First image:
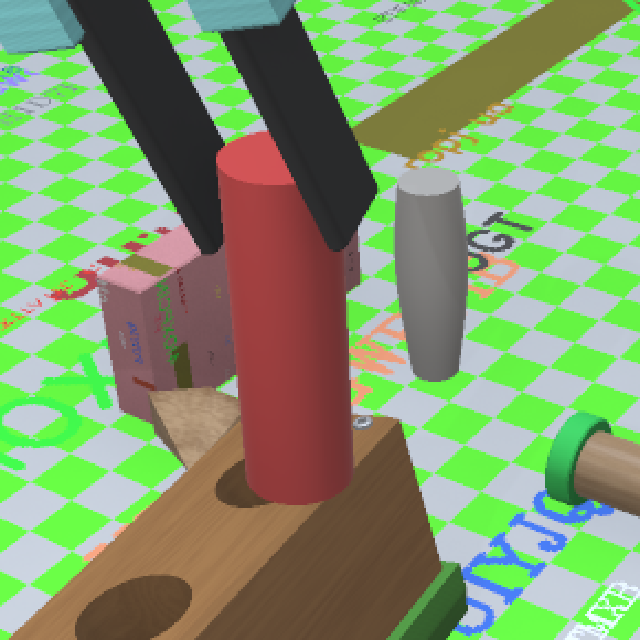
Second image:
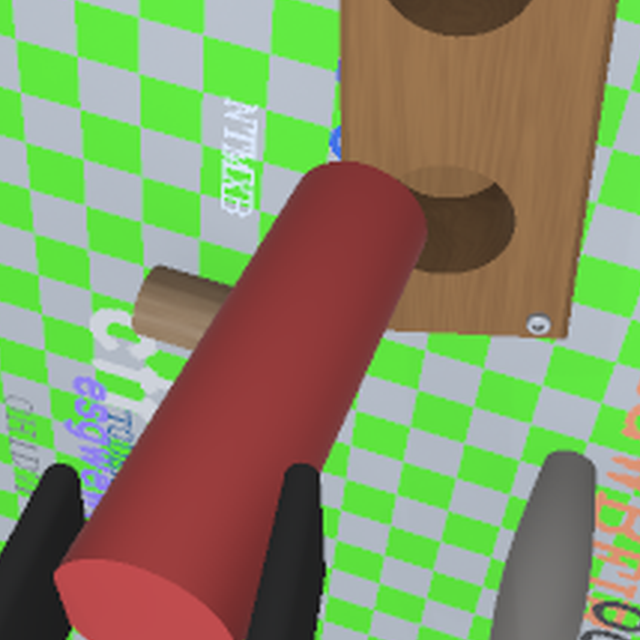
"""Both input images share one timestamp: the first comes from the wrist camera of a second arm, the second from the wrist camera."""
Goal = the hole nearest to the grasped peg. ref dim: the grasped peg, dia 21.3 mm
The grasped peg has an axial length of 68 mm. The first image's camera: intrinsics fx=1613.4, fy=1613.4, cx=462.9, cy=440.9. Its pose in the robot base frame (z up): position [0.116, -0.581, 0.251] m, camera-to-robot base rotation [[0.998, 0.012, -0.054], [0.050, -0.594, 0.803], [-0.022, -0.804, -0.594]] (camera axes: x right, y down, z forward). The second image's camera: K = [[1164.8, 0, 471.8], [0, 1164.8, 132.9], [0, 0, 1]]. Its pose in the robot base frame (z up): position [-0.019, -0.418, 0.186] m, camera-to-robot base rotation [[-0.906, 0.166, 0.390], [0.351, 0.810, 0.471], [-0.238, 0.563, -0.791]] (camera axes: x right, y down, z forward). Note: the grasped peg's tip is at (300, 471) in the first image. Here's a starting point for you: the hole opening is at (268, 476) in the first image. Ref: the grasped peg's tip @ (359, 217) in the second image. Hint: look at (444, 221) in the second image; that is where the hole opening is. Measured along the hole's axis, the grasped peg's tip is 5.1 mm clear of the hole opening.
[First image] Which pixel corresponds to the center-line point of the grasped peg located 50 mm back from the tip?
(285, 249)
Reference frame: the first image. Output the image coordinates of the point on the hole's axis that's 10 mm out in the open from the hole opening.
(253, 434)
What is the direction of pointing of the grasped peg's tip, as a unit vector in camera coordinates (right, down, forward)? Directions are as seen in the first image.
[-0.01, 0.81, 0.59]
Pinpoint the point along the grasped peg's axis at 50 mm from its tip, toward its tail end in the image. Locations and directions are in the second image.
(217, 483)
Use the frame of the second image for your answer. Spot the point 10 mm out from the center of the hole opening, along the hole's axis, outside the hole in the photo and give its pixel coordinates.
(442, 265)
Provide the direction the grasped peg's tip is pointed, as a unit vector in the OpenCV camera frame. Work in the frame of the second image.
[0.26, -0.57, 0.78]
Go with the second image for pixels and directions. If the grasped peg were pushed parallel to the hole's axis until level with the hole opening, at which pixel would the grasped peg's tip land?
(362, 195)
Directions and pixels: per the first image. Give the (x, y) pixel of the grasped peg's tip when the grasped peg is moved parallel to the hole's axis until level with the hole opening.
(307, 493)
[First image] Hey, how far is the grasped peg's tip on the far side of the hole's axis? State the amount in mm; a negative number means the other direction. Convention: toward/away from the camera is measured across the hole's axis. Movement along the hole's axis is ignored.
-12
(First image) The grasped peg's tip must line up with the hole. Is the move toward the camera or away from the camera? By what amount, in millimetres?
away, 12 mm
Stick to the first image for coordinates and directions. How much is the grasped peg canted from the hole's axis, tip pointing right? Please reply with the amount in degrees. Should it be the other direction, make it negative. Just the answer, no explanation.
-11
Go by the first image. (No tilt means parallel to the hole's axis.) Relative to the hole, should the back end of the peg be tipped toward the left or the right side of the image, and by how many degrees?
Toward the left side, 11 degrees
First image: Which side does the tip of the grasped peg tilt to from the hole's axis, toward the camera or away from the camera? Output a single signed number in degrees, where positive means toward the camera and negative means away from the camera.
-9
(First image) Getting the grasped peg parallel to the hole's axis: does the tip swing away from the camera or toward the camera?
toward
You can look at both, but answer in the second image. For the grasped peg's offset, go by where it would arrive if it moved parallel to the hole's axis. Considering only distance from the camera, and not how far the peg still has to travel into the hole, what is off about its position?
It is too close to the camera
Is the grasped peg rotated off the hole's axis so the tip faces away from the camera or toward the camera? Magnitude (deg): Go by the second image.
toward, 2°
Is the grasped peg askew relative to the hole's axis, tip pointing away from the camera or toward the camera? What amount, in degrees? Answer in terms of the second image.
toward, 2°
